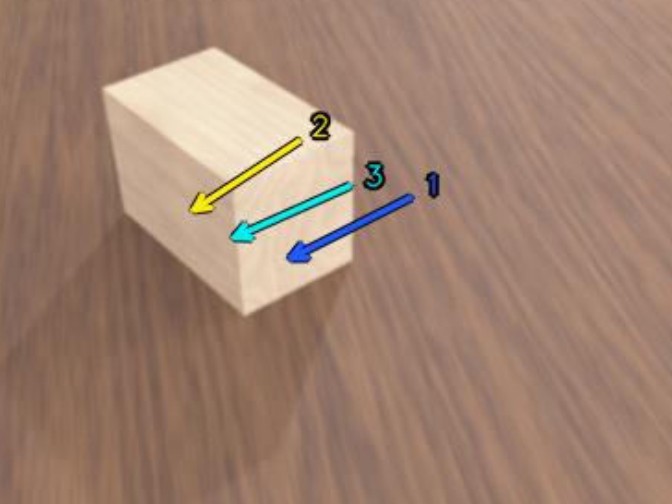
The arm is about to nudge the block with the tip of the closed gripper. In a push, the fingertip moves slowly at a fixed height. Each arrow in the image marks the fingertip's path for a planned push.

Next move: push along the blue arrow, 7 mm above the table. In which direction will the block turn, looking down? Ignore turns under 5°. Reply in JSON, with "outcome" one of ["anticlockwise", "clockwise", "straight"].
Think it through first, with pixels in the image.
The push goes from (410, 197) to (291, 258).
In the image, it goes mostly left.
The center of mass is at (228, 175). Projected to the push's height, it's at (232, 221).
The push's line passes below the center of mass.
Pushing left, below the center of mass, turns it clockwise.
Answer: {"outcome": "clockwise"}
